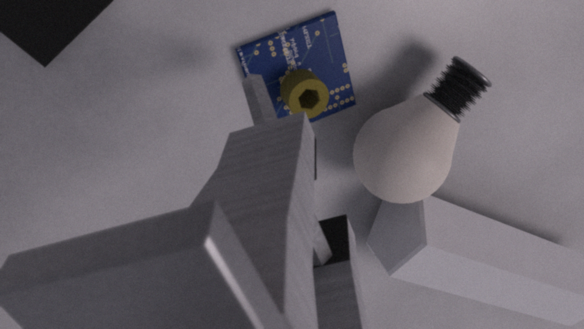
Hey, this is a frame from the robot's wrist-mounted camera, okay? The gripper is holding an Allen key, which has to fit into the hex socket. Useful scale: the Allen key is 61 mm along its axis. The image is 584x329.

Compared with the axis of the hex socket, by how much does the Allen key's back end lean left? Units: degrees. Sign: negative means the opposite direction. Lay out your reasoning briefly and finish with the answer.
Tip at (253, 83)
20 mm back along its center line: (263, 114)
If it were straight, that would be at (272, 110)
The difference has a component of 8.5 px left
At about 3.6 px/mm, that's 8.5 / 3.6 = 2.4 mm
Its back end leans asin(2.4 / 20) = 7° that way, so its tip points right
Answer: +7
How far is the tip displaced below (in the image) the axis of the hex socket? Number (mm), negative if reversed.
-10.5
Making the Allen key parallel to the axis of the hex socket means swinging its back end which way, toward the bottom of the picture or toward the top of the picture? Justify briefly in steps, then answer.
Tip at (253, 83)
20 mm back along its center line: (263, 114)
If it were straight, that would be at (272, 110)
The difference has a component of 3.6 px toward the bottom of the picture
At about 3.37 px/mm, that's 3.6 / 3.37 = 1.1 mm
Its back end leans asin(1.1 / 20) = 3° that way, so its tip points toward the top of the picture
Answer: Up
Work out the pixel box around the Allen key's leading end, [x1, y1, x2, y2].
[243, 74, 263, 91]
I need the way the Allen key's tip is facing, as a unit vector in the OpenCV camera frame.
[-0.20, -0.54, 0.82]
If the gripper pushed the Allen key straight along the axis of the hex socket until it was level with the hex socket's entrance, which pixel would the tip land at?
(248, 76)
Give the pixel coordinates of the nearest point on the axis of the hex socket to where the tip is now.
(315, 106)
